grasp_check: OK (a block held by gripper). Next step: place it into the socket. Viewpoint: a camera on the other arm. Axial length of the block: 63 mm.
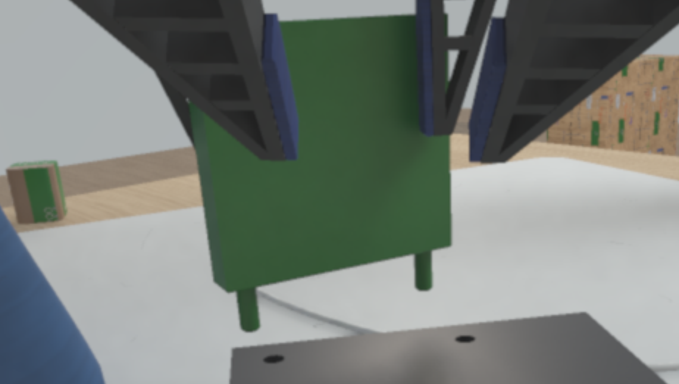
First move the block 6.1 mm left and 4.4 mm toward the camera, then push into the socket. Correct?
No. That move goes the wrong way. Roll the block 20.6° clockwise, as seen from its tail end. Shift the block 6.1 mm right and 4.4 mm toward the camera. Then guide it straight in.

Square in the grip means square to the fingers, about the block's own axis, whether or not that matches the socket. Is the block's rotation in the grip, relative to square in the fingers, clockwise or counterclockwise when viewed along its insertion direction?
Counterclockwise

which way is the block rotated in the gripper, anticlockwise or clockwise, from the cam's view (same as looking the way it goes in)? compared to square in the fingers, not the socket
anticlockwise

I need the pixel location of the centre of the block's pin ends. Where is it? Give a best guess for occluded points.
[341, 308]

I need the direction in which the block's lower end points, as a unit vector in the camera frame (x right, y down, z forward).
[0.05, 0.92, 0.38]

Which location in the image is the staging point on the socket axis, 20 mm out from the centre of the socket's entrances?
[365, 267]

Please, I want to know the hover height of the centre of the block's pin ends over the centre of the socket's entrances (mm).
8.9

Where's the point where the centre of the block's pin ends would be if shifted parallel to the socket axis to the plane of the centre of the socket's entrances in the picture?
[344, 343]

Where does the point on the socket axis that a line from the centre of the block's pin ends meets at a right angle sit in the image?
[368, 313]
